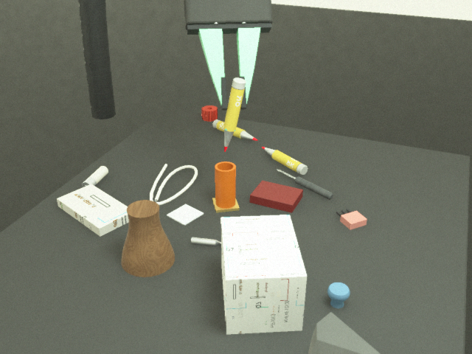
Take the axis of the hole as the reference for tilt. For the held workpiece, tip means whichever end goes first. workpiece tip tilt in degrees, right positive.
-11
